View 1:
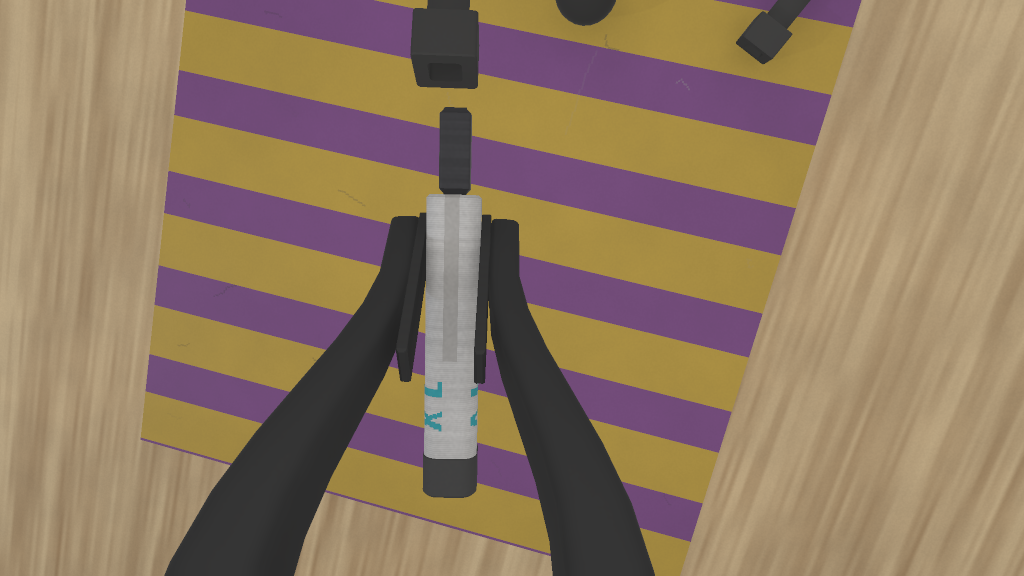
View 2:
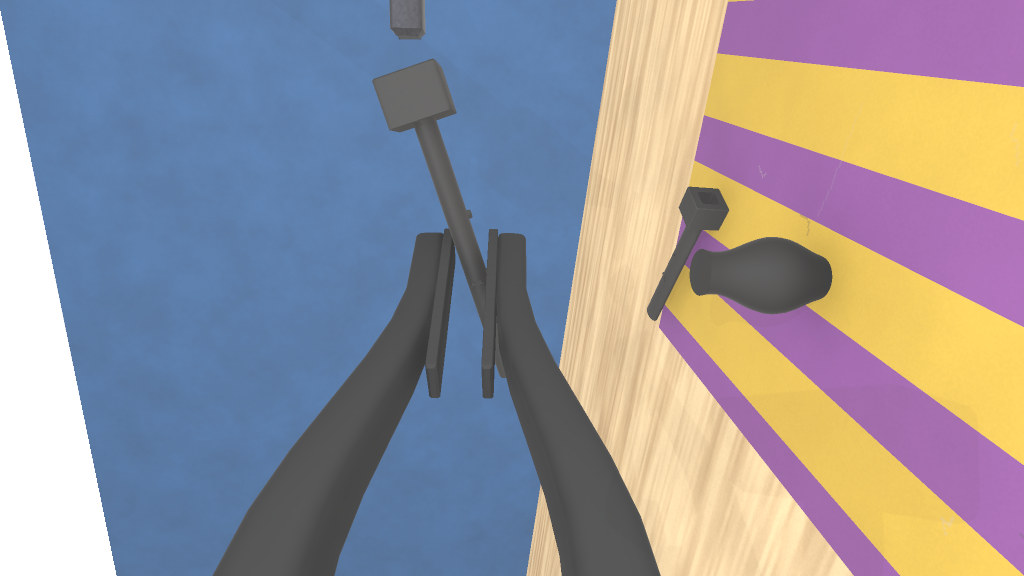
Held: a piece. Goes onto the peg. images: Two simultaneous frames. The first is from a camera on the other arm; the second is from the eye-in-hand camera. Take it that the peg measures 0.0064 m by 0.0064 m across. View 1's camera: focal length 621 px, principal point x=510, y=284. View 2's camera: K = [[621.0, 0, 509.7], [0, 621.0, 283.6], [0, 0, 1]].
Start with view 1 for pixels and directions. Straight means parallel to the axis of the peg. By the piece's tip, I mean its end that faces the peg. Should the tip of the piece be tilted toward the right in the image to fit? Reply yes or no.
yes

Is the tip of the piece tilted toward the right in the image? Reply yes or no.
no

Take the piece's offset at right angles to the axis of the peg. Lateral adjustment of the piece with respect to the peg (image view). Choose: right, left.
Right

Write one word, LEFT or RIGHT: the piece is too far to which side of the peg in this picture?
LEFT

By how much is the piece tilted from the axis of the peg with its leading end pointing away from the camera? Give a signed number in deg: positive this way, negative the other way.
-18

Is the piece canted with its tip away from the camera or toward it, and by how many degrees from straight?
Tip toward the camera, 18°
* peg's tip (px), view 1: x=456, y=108
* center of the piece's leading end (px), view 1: x=445, y=72
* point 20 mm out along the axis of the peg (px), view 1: x=457, y=7
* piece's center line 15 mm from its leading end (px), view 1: x=448, y=7
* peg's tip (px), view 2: x=408, y=37
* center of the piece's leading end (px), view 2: x=408, y=73
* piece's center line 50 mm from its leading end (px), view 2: x=485, y=300
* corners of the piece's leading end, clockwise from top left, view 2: x=370, y=79, x=434, y=57, x=442, y=67, x=384, y=86
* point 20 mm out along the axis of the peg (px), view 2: x=410, y=137
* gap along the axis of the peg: 7.2 mm
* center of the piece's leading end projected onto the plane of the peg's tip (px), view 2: x=407, y=35
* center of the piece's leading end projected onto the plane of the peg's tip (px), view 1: x=444, y=108
